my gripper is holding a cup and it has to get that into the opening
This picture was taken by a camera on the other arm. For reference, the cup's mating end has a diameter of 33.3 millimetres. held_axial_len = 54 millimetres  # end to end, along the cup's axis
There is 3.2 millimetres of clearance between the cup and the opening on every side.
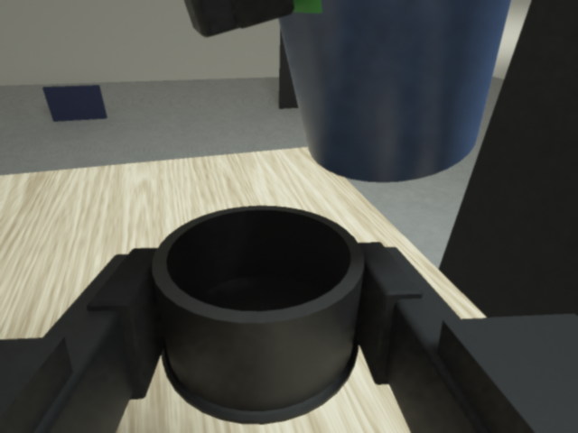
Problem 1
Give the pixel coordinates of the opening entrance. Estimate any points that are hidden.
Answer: x=260, y=249
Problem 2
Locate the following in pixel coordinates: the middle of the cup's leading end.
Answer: x=387, y=132
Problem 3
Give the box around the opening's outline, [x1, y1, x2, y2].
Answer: [166, 209, 350, 311]
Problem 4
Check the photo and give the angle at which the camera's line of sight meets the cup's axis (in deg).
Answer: 59°
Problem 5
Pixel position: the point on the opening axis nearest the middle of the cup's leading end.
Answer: x=258, y=138
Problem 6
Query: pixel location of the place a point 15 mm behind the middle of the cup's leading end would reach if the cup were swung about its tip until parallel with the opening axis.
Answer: x=399, y=53
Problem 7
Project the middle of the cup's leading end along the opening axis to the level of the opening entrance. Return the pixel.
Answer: x=372, y=236
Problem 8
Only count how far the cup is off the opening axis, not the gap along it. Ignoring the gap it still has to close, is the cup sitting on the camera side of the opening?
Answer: No
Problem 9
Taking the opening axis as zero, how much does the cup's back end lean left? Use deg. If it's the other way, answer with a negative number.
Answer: +10
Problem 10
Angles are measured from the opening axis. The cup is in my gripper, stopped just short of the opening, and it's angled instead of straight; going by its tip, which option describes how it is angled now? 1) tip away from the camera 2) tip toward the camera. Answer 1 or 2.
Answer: 1
